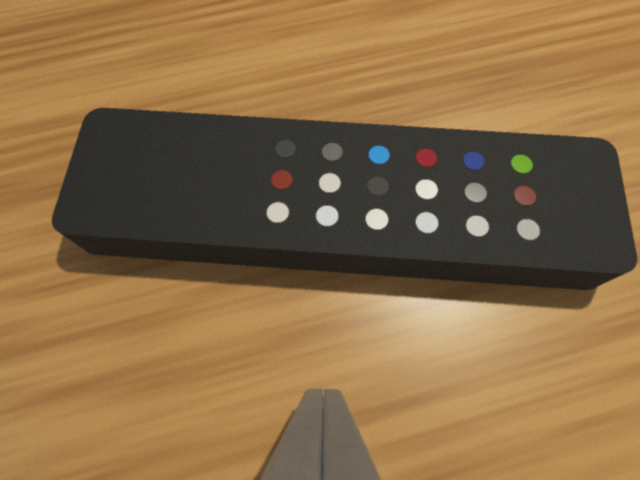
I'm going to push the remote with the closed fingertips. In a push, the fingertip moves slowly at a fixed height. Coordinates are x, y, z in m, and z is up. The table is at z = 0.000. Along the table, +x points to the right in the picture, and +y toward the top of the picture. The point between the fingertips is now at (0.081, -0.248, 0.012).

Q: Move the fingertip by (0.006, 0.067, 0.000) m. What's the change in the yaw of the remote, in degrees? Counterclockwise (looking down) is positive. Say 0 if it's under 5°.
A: 0

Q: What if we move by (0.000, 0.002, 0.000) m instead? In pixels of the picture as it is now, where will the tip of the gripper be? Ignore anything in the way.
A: (323, 387)

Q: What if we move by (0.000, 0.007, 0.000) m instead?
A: (323, 370)
